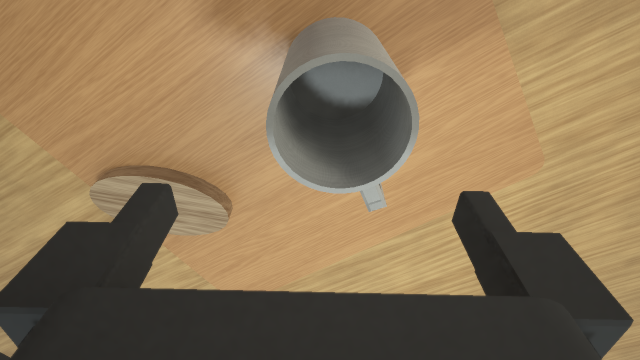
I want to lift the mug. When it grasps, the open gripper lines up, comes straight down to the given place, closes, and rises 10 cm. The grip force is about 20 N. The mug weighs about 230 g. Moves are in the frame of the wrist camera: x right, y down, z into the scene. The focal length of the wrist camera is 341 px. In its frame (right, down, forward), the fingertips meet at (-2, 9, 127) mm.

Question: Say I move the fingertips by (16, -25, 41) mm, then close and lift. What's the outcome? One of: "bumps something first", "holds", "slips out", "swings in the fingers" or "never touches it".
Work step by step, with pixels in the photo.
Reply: Open fingertips: (244, 144) and (455, 149)
Their height above the table: 107 mm
Way in: clear.
Between the pads: nothing. They close 7 mm short of it.
Answer: never touches it

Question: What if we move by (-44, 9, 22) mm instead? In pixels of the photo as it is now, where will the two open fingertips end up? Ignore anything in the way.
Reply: (95, 218) and (335, 223)

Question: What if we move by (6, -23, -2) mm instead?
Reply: (188, 136) and (473, 144)
